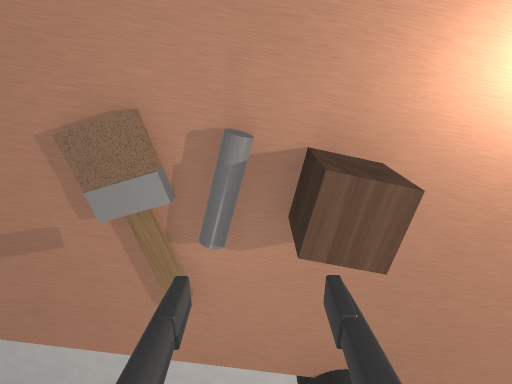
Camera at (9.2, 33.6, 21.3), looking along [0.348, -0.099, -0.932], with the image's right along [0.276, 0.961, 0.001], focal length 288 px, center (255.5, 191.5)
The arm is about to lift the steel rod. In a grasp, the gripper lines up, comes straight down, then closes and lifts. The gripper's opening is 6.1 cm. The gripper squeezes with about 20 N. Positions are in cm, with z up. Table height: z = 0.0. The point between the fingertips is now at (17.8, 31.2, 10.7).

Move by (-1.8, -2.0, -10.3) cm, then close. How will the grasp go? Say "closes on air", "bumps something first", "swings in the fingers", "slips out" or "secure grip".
secure grip

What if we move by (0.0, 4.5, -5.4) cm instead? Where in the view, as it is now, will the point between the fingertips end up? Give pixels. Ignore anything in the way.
(326, 214)

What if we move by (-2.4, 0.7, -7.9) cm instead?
(256, 181)

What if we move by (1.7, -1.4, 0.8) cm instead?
(238, 339)
